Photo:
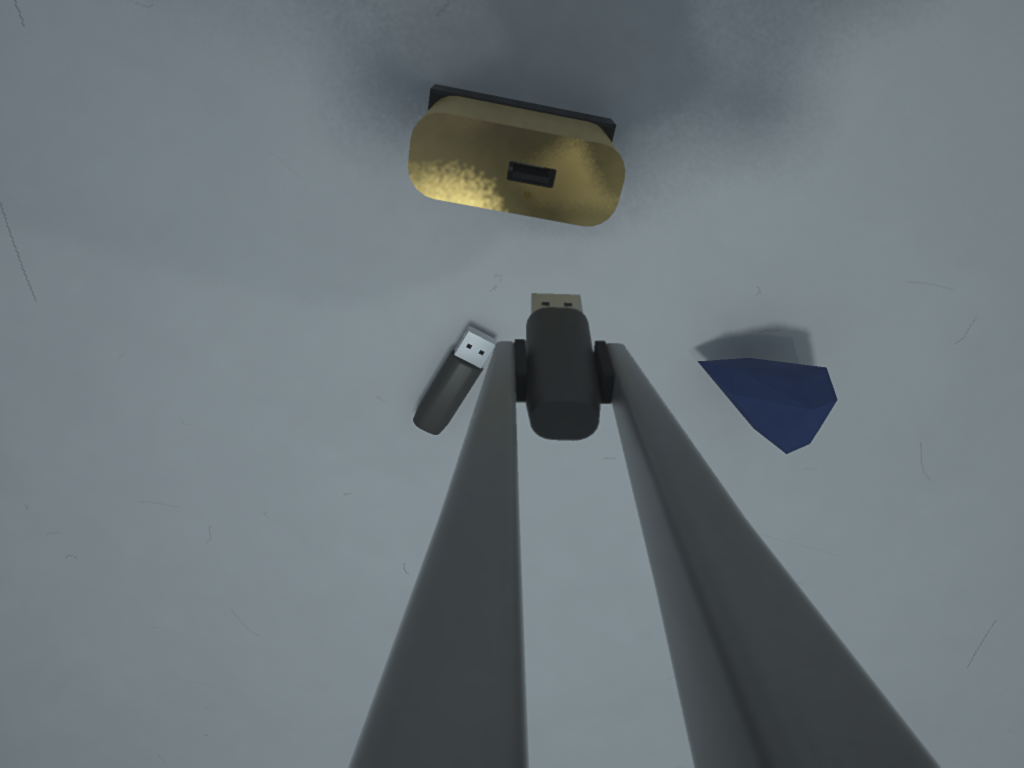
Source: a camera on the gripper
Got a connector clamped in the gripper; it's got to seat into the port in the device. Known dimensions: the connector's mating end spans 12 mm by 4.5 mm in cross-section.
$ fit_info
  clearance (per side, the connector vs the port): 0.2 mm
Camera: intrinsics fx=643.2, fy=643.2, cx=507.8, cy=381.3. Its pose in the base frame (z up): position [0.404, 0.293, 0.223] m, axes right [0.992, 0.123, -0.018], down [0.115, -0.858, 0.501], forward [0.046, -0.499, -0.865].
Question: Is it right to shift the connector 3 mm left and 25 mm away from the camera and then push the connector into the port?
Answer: Not yet. That move goes the wrong way. Tilt the connector's tail end 4° toward the camera, pivoting on its leading end. Turn it 9° clockwise, as seen from its tail end. Move the connector 3 mm left and 25 mm toward the camera. Then guide it straight in.
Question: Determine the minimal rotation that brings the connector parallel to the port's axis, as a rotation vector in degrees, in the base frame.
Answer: [-4, 0, 0]
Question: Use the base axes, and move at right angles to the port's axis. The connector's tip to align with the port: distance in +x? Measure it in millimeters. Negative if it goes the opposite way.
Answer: -9
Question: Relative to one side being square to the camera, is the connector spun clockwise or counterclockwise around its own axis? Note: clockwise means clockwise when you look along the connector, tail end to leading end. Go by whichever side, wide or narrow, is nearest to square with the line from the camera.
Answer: Clockwise
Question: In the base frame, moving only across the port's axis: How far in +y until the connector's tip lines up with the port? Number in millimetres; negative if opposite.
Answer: 23
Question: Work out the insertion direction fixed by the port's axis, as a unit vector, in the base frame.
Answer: [0.00, 0.00, -1.00]
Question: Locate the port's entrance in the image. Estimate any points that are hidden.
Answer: [531, 174]
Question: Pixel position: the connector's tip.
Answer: [555, 301]
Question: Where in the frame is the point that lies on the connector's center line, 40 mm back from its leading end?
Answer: [562, 397]
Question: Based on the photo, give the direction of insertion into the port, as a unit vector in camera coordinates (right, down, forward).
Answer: [0.02, -0.50, 0.87]
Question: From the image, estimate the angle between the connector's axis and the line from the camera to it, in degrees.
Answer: 27°
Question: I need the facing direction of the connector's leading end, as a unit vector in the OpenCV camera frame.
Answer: [0.03, -0.56, 0.83]
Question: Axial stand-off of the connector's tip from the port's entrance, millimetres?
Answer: Hard to tell from nearly end-on: probably 17 to 35 mm. A side view would settle it.
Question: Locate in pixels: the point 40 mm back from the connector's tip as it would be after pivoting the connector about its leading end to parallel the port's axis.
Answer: [564, 384]
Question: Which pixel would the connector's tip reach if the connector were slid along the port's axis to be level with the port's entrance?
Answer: [551, 264]
